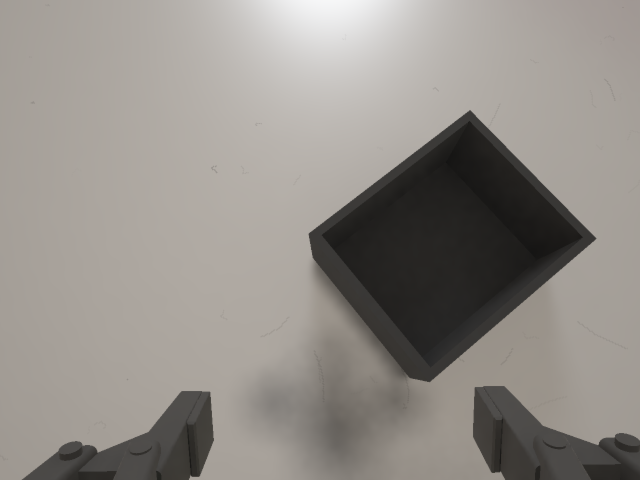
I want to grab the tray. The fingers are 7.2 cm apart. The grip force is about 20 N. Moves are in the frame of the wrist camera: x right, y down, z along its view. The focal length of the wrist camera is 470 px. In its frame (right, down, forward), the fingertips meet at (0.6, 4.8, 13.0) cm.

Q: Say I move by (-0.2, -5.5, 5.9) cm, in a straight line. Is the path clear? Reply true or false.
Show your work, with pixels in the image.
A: Path of the gripper's tip: (342, 413) to (331, 223)
Height above the table: 10.7 cm to 6.4 cm
Nothing is in the way.
Answer: true
